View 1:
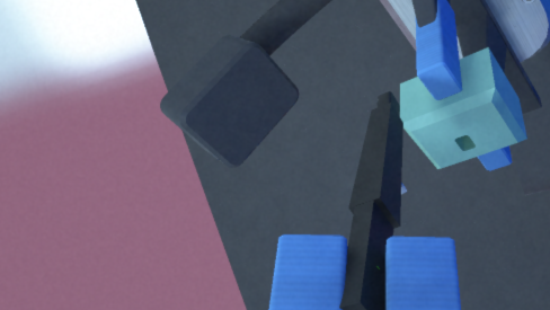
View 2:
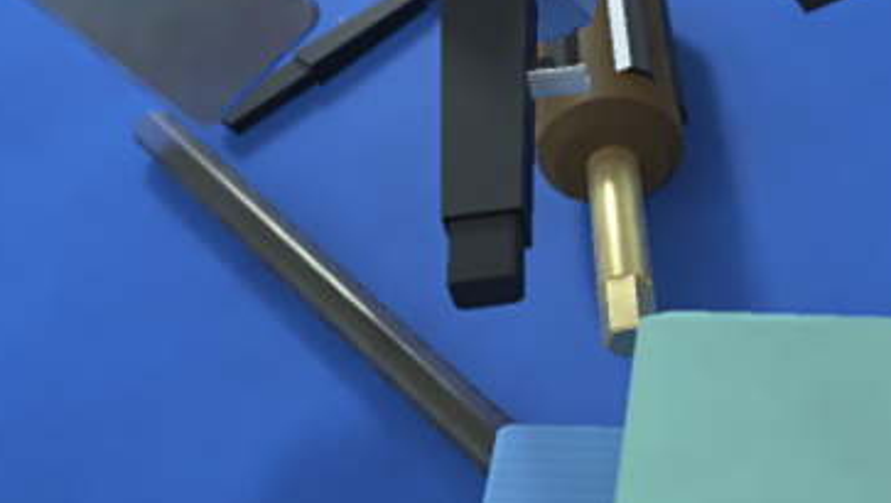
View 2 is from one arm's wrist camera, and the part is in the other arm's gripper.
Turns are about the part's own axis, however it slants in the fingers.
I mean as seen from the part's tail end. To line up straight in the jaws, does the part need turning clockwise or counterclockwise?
Clockwise
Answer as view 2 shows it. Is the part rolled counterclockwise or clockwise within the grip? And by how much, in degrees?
Clockwise, 29.9°
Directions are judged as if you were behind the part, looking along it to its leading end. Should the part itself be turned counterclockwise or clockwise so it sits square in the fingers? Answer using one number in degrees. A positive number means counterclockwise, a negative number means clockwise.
-29.9
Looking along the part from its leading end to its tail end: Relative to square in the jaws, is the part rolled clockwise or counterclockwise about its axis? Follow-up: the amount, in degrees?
Clockwise, 29.9°
